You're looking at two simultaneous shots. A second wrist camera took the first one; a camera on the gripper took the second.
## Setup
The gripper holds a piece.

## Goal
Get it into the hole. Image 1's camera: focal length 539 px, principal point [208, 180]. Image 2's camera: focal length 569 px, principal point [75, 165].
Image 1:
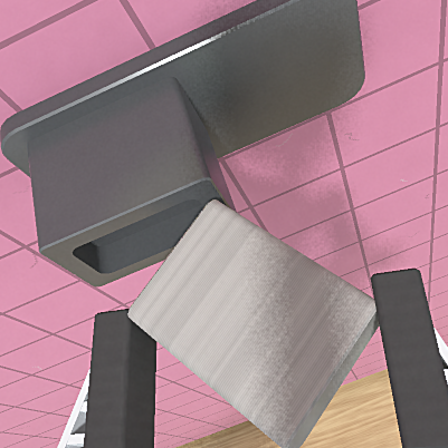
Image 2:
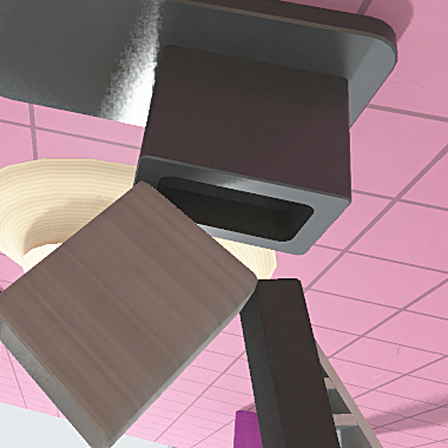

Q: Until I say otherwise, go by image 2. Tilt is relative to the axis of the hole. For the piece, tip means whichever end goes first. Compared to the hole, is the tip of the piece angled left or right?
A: Right.

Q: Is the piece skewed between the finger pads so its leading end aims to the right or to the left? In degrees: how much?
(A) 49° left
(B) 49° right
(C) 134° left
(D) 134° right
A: B

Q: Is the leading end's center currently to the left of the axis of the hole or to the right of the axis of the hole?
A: Left

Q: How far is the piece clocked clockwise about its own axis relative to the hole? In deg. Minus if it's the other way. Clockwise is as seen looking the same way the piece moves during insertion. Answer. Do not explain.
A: -1

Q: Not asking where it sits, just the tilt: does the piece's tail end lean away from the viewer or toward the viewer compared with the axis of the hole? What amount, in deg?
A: Toward, 10°

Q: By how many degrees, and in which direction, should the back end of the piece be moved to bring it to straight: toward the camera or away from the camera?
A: 10°, away from the camera
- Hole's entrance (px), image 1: [146, 239]
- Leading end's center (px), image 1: [182, 264]
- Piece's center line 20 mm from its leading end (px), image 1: [254, 317]
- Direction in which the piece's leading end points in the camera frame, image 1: [-0.75, -0.46, 0.48]
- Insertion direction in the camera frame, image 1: [-0.27, -0.79, 0.55]
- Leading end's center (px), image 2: [190, 244]
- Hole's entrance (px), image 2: [227, 210]
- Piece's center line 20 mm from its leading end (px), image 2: [122, 307]
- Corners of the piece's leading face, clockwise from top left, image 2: [143, 178], [260, 278], [238, 310], [134, 217]
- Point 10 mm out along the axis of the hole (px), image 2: [223, 253]
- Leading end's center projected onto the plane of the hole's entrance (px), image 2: [196, 204]
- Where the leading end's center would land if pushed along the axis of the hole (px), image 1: [171, 227]

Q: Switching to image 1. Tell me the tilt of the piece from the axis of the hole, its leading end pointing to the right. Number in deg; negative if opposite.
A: -33

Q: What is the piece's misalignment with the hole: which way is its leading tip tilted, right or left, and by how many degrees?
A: Left, 33 degrees

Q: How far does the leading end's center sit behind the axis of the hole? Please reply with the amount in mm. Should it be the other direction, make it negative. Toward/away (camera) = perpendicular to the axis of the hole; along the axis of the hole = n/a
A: -2.1

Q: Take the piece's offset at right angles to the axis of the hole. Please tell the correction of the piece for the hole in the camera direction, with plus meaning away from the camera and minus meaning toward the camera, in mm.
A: +2.1 mm
